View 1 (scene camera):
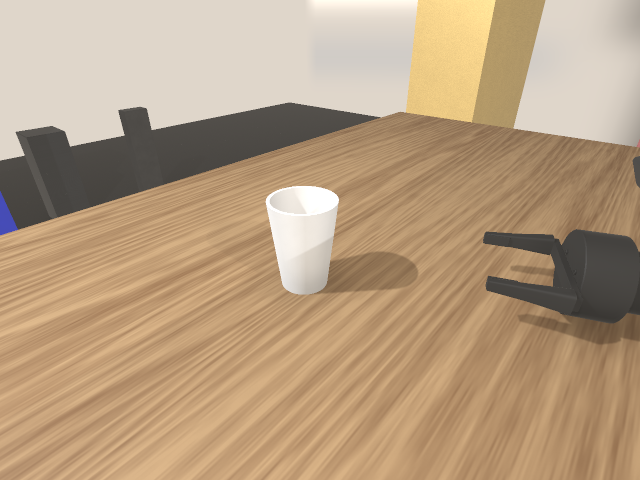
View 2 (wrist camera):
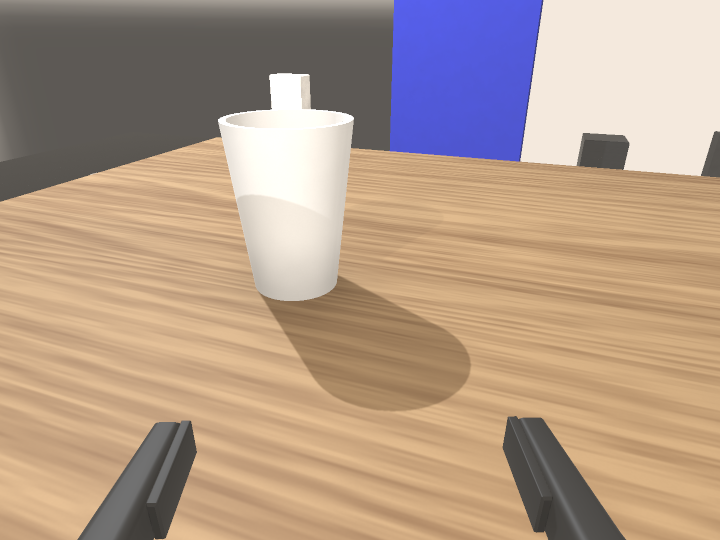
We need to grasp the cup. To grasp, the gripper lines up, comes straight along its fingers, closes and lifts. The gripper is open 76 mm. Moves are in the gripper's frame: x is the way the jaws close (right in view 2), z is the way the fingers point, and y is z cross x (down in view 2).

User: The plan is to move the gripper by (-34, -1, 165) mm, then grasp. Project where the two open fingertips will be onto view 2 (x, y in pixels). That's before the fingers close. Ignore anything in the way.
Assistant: (216, 212) and (355, 212)

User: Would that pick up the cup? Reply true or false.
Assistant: true
